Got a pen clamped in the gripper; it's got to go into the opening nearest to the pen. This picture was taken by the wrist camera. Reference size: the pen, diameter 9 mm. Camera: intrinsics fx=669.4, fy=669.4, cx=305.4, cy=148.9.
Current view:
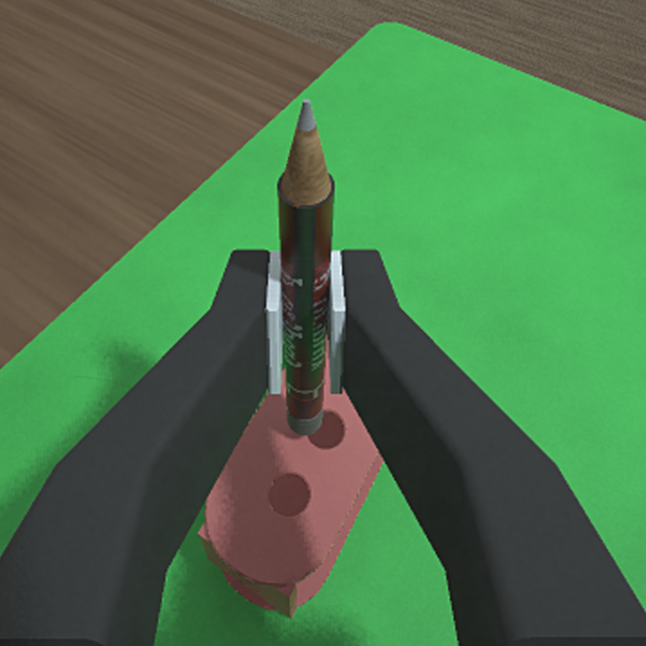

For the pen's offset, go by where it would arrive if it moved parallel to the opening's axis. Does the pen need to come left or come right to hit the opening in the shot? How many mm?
Right, 5.3 mm
